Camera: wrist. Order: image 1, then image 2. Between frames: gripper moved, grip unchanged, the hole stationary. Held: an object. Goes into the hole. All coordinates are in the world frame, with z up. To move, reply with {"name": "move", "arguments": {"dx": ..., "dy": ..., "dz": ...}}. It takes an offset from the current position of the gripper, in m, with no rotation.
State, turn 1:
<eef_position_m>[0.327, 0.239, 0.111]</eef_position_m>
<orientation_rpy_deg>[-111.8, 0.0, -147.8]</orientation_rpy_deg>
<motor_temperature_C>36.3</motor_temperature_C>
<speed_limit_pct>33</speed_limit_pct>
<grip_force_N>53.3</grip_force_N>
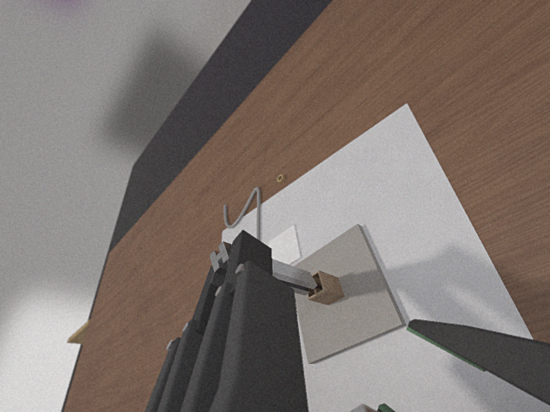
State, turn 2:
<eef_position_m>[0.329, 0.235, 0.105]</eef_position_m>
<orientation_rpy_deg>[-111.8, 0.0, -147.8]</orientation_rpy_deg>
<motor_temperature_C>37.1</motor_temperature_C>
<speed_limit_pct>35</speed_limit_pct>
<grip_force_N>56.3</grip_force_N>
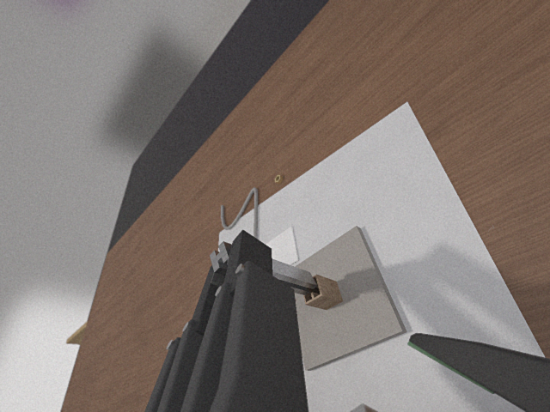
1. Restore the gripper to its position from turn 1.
{"name": "move", "arguments": {"dx": -0.002, "dy": 0.004, "dz": 0.006}}
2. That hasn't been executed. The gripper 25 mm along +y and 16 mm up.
{"name": "move", "arguments": {"dx": 0.000, "dy": 0.025, "dz": 0.016}}
